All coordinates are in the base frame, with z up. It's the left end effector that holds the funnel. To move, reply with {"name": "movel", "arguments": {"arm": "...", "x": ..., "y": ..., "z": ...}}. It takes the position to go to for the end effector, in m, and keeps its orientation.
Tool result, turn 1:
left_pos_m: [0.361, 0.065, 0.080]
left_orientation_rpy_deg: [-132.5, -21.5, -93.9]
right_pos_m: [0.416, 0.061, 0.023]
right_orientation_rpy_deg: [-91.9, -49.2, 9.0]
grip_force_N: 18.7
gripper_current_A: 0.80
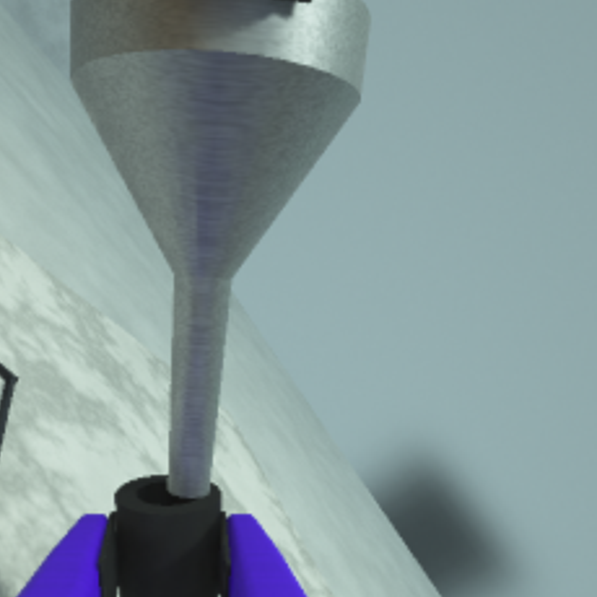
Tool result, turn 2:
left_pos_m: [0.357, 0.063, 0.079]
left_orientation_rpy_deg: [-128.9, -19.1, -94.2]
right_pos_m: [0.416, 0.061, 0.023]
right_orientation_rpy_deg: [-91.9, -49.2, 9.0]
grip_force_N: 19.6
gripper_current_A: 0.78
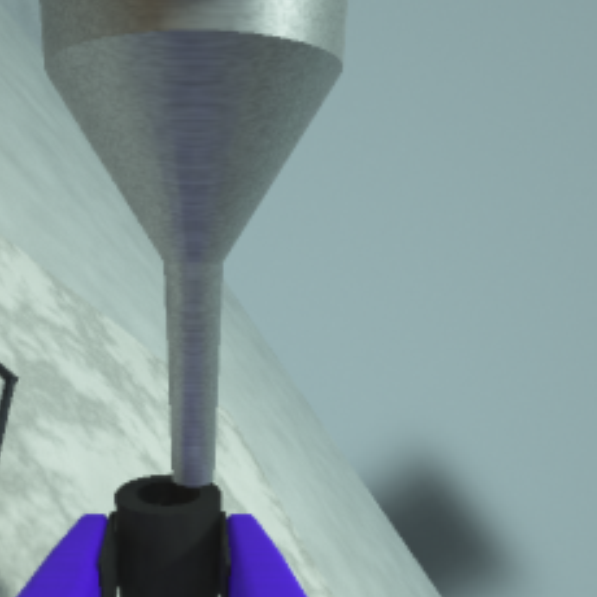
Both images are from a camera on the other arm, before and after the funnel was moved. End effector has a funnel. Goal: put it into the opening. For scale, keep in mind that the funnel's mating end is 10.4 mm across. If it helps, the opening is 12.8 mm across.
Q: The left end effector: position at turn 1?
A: [0.361, 0.065, 0.080]
